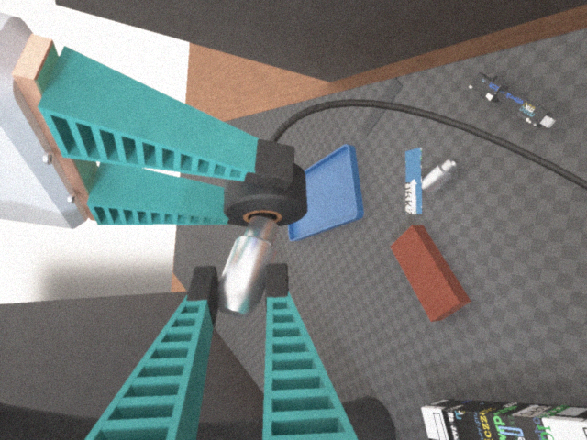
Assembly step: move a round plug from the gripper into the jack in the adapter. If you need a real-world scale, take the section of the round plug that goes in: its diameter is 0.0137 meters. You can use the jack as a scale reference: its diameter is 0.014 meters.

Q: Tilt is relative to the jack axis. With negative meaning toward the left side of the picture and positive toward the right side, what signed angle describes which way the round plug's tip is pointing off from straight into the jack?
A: +18°
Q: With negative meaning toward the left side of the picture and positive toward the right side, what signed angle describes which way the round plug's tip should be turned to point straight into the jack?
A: -18°
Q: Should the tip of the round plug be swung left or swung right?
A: It should be swung left.
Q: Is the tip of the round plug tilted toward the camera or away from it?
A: away
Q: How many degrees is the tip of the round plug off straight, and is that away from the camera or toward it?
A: 8°, away from the camera
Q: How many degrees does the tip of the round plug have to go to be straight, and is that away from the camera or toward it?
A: 8°, toward the camera
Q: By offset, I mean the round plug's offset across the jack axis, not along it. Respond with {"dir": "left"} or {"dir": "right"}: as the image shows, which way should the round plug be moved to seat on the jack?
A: {"dir": "left"}
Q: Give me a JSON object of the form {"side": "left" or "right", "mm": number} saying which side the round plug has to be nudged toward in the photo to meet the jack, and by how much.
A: {"side": "left", "mm": 1.4}
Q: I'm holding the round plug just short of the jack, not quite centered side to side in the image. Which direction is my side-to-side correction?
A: Leftward.
